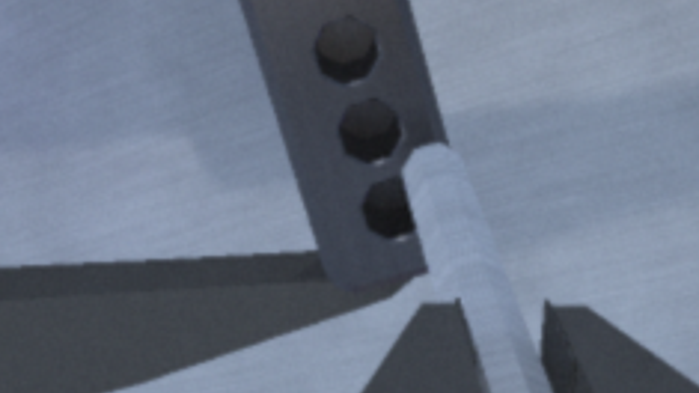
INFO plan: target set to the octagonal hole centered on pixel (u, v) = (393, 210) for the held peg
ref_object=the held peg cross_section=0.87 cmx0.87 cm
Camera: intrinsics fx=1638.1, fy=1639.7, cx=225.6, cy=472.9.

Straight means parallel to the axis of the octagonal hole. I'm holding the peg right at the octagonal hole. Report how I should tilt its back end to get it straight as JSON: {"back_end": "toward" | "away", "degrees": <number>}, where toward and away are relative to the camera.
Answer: {"back_end": "toward", "degrees": 4}
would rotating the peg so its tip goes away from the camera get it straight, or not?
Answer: yes
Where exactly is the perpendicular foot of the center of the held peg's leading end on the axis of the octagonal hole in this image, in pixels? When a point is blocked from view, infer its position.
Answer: x=396, y=228
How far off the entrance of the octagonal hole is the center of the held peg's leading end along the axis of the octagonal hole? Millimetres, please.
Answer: 10 mm
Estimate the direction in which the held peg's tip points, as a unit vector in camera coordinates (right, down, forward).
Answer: [0.01, -0.48, 0.88]
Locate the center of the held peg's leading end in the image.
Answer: x=433, y=172
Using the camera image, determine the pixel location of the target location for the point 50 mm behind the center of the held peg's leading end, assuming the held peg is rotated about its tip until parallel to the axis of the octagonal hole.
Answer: x=462, y=279
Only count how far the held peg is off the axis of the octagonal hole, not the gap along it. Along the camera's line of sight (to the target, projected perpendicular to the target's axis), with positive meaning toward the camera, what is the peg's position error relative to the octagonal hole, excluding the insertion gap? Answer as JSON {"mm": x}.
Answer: {"mm": 7}
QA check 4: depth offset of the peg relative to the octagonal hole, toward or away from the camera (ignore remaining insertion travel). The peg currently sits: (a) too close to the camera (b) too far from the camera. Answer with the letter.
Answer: a
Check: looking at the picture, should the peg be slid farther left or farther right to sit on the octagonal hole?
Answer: Farther left
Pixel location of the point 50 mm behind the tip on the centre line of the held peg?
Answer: x=476, y=304
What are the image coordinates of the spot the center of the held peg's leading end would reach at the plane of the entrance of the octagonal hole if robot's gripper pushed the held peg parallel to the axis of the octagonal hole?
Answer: x=429, y=157
